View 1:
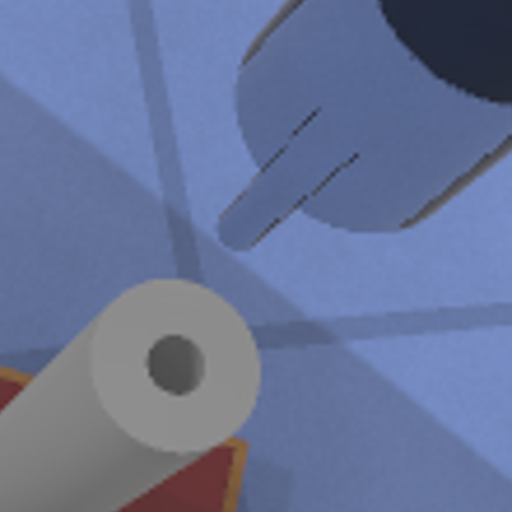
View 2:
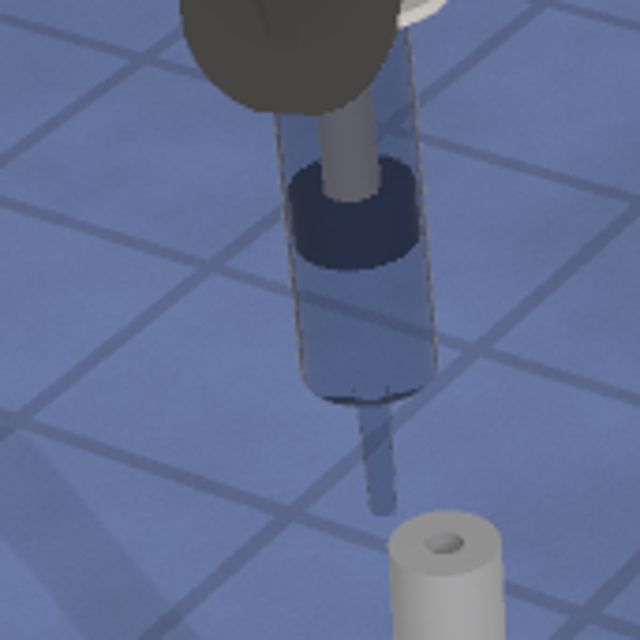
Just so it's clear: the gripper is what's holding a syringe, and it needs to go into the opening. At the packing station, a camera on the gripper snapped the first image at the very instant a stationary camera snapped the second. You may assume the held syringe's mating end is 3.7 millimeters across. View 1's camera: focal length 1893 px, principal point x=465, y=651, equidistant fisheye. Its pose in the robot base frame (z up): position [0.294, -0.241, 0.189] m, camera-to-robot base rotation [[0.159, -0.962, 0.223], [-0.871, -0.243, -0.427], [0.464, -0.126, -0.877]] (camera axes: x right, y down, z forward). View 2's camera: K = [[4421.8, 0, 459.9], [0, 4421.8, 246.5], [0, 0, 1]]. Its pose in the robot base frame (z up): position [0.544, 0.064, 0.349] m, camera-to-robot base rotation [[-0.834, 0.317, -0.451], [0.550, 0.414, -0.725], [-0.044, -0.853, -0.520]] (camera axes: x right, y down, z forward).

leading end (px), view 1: x=237, y=230
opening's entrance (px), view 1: x=176, y=364
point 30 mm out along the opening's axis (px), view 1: x=358, y=221
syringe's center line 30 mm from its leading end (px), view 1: x=443, y=30
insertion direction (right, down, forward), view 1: [-0.46, 0.13, 0.88]
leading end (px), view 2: x=383, y=509
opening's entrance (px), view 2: x=444, y=543
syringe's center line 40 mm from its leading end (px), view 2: x=352, y=195
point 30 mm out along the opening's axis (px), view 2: x=431, y=310
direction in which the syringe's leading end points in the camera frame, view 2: [0.07, 0.84, 0.54]
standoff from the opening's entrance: 7.7 mm
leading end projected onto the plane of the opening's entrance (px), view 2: x=387, y=567
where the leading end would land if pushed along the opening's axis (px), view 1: x=198, y=266

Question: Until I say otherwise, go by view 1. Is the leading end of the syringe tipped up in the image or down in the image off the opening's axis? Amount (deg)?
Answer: down, 2°

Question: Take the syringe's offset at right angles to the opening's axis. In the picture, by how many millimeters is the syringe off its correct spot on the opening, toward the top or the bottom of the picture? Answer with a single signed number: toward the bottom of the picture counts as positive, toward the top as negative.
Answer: -7.4 mm

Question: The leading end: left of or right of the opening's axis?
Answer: right

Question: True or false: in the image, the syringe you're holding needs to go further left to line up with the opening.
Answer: True

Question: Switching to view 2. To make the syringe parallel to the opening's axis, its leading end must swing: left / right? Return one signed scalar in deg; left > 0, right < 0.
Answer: 1
